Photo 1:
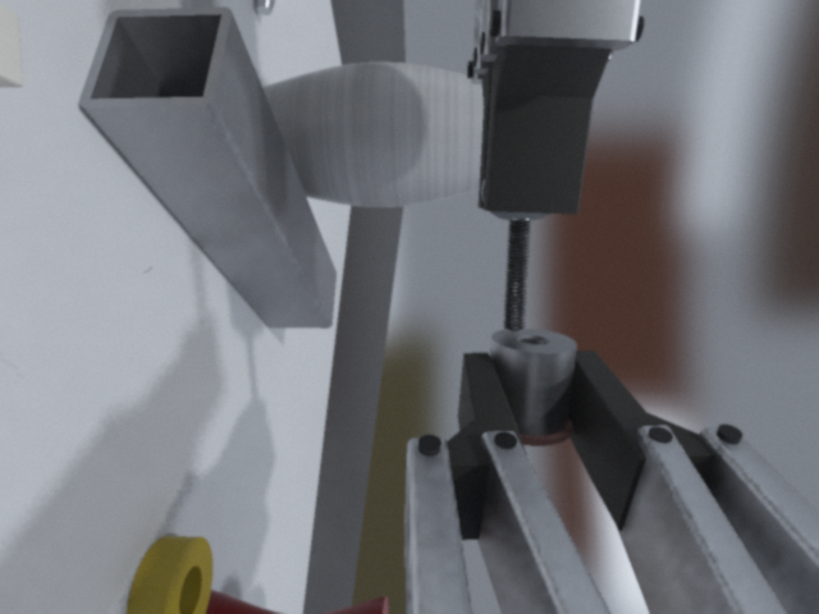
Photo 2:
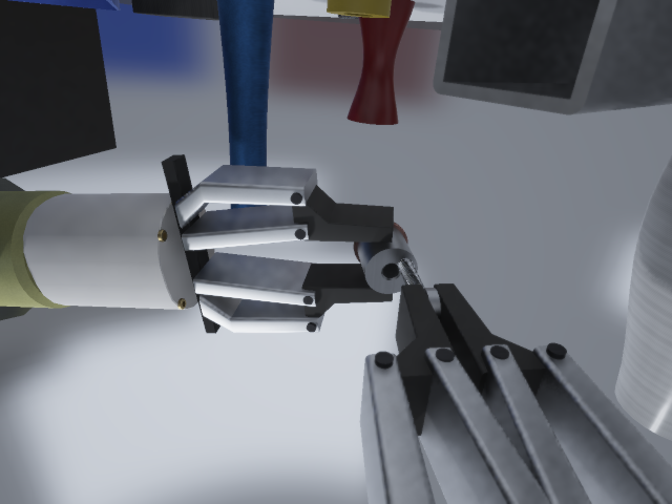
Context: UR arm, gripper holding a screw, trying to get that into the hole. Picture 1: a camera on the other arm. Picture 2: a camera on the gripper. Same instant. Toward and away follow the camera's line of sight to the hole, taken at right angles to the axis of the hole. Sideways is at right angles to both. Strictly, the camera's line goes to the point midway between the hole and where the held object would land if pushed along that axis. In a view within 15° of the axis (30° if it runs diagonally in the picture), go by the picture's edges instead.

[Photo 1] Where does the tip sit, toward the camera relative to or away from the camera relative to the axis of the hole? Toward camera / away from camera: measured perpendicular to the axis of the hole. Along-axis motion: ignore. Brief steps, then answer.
Photo 1: tip at (513, 329), hole at (533, 339)
Photo 2: tip at (405, 264), hole at (391, 271)
Let g be the gap along the axis, d the offset away from photo 1's camera, and s the offset to the right in photo 1
s ≈ -5.2 mm
In photo 1 it looks 2.3 mm out along the axis: 0.96 g + 0.28 d + 0.01 s = 2.3
In photo 2 it looks 6.1 mm across the axis (right is positive): 0.8 d - 0.6 s = 6.1
Solving: g = 1.4 mm, d = 3.7 mm
Answer: away

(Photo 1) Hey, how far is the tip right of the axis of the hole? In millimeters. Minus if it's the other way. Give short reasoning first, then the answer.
Tip at (513, 329), hole at (533, 339)
Gap along the axis ≈ 1.3 mm
Pushed straight in, it lands at (513, 334)
Its miss has a component of 20.2 px left
Scale that way ≈ 3.88 px/mm
Offset = 20.2 / 3.88 = 5.2 mm
Answer: -5.2

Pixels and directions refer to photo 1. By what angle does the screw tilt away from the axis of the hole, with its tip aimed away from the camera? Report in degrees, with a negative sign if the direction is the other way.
2

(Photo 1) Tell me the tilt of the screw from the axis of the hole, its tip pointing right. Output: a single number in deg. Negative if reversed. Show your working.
Tip at (513, 329)
30 mm back along its center line: (520, 215)
If it were straight, that would be at (523, 215)
The difference has a component of 3.4 px left
At about 4.03 px/mm, that's 3.4 / 4.03 = 0.8 mm
Its tail end leans asin(0.8 / 30) = 2° that way, so its tip points right
Answer: 2
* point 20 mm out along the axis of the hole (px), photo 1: (540, 263)
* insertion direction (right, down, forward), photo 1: [-0.03, 0.97, 0.24]
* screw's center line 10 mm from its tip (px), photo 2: (410, 276)
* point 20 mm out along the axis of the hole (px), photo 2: (403, 300)
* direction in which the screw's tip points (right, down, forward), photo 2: [-0.07, -0.45, 0.89]
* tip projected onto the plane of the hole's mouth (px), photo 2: (404, 262)
